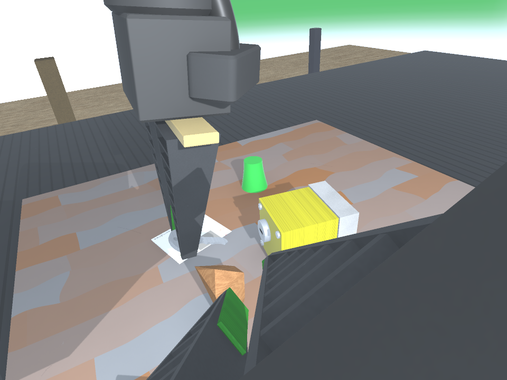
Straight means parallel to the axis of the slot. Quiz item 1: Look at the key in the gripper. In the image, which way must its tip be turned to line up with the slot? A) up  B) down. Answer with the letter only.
A
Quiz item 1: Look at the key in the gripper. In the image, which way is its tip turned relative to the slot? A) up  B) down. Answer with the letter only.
B
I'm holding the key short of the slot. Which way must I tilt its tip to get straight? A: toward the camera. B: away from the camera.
A
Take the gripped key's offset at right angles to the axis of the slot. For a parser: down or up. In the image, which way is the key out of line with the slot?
down
